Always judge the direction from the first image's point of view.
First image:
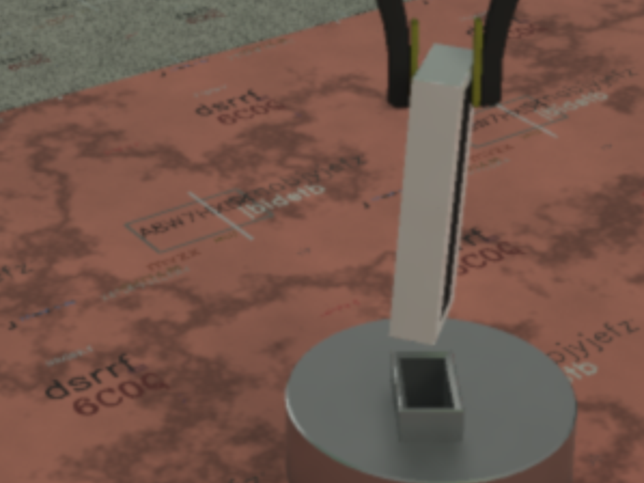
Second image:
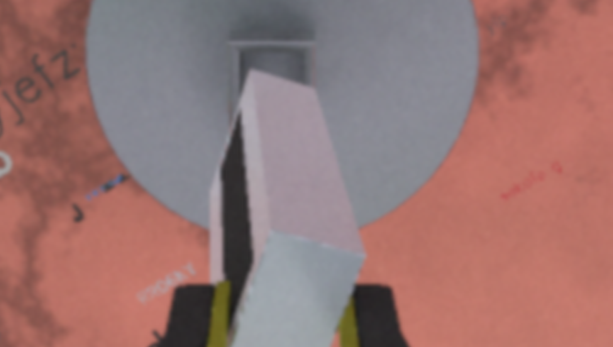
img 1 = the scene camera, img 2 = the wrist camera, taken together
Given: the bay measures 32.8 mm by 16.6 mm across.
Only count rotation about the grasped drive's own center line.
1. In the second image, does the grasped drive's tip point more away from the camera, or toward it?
away
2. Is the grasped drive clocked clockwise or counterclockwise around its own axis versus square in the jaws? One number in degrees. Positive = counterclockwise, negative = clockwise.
-18
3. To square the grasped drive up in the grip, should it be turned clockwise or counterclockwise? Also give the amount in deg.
18° counterclockwise
